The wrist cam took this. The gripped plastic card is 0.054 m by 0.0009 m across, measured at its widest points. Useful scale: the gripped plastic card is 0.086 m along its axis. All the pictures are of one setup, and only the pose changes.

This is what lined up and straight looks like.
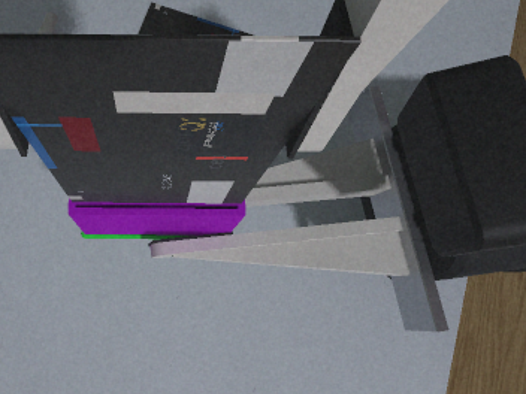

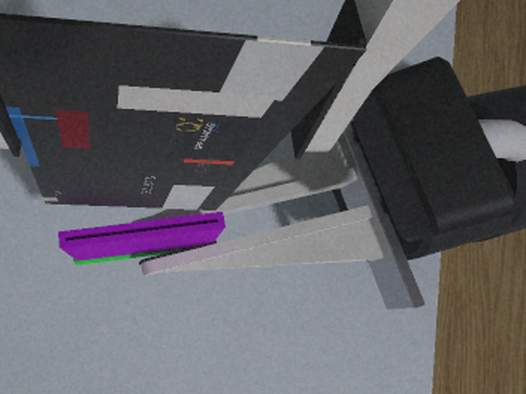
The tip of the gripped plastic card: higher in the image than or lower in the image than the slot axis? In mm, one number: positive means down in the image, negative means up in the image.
-4.1
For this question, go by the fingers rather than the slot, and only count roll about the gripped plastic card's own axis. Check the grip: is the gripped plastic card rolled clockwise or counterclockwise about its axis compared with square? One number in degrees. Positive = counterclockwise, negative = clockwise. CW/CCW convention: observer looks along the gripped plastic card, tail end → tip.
0
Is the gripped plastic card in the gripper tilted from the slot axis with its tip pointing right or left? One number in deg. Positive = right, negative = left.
-7
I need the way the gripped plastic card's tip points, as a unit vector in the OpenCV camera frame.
[-0.13, 0.31, 0.94]

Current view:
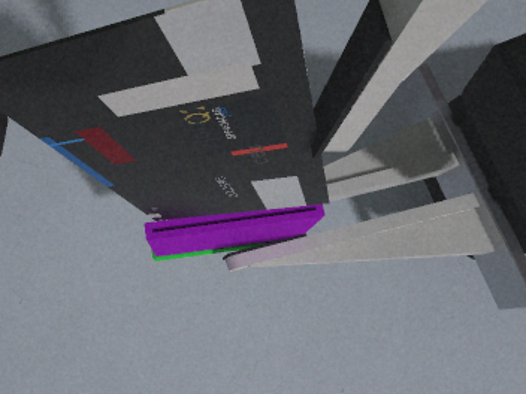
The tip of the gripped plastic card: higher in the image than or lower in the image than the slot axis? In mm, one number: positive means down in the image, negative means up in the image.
0.0
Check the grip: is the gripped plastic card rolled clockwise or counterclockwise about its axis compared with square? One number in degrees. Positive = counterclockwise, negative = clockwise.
-1
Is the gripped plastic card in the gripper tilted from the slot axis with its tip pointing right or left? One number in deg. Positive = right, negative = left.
18
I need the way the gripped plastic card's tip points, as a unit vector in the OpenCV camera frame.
[0.39, 0.34, 0.86]

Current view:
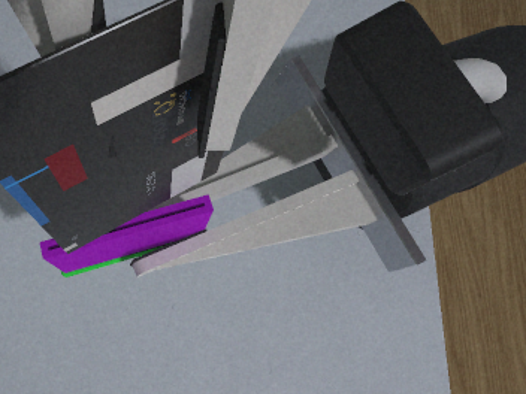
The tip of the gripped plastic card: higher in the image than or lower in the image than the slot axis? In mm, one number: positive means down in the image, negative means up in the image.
-2.7
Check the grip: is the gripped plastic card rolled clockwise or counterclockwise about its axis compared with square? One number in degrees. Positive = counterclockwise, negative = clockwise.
30
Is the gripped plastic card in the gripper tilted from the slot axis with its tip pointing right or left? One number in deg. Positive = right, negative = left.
0
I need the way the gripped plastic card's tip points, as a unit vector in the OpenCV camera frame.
[0.01, 0.34, 0.94]

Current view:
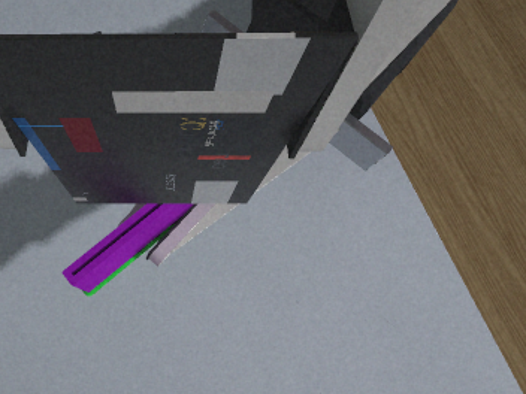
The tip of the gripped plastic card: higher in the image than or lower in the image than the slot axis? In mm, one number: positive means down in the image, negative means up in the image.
-4.3
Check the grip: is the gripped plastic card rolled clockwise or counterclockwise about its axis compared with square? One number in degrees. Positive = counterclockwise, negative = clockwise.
0
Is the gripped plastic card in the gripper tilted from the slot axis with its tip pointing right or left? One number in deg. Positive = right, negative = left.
1
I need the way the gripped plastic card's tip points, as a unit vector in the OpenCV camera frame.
[0.02, 0.28, 0.96]

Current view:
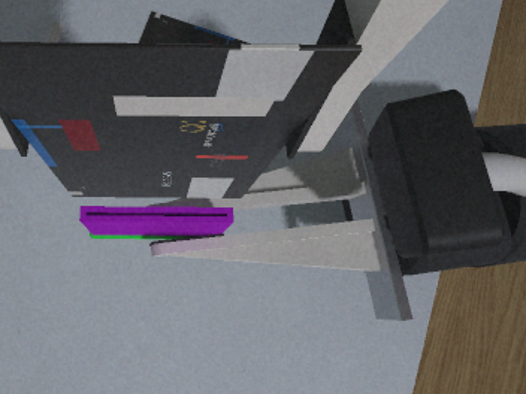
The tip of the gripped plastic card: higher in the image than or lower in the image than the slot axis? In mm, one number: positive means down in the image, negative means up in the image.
-0.1
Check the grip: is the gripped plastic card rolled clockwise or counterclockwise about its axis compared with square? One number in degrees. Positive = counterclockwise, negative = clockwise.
0
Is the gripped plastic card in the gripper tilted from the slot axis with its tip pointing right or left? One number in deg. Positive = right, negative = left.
0
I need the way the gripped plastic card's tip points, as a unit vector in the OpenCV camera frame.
[0.00, 0.24, 0.97]

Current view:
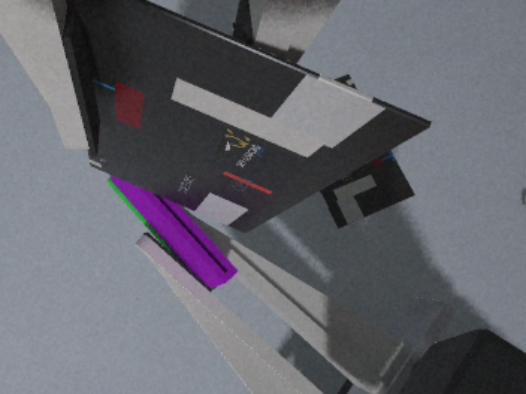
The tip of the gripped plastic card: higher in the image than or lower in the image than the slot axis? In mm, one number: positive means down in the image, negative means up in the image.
-2.4
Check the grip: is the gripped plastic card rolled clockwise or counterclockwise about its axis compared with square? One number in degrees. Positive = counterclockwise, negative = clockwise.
-23
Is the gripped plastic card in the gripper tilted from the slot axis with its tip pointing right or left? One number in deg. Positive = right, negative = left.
-3
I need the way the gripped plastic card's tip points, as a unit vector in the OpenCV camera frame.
[-0.09, 0.26, 0.96]

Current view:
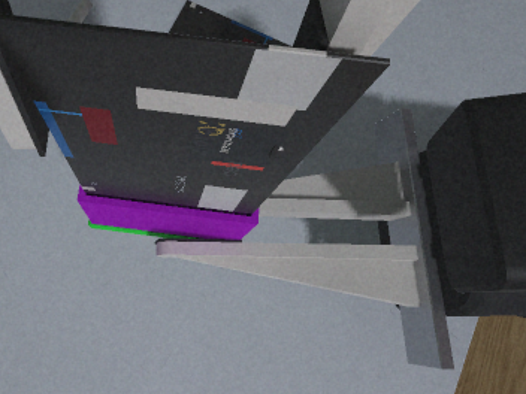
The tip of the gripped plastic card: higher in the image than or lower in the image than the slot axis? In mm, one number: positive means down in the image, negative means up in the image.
-0.1
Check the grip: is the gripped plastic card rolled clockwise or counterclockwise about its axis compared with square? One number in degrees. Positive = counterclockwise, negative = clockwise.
-7
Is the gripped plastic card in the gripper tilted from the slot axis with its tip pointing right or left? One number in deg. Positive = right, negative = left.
0
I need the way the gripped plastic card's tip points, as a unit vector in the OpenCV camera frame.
[0.00, 0.28, 0.96]
